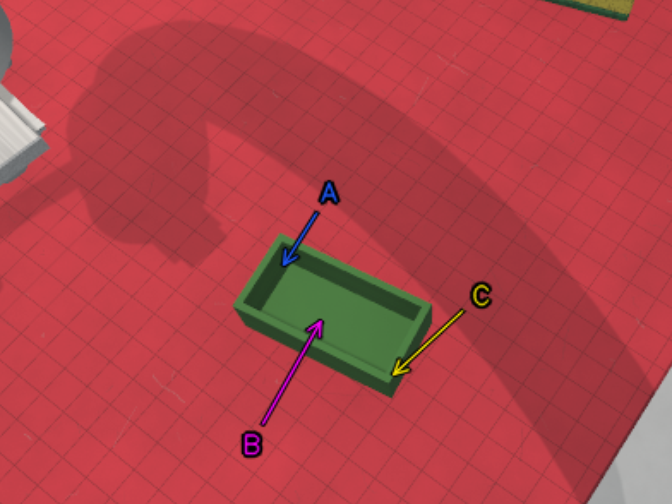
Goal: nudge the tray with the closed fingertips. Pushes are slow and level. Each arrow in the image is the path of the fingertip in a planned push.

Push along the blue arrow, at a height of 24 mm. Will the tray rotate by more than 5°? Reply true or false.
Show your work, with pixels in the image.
The push goes from (316, 213) to (283, 264).
In the image, it goes mostly down.
The center of mass is at (336, 317). Projected to the push's height, it's at (333, 310).
The push's line passes left of the center of mass.
Pushing down, left of the center of mass, turns it counterclockwise.
Answer: true
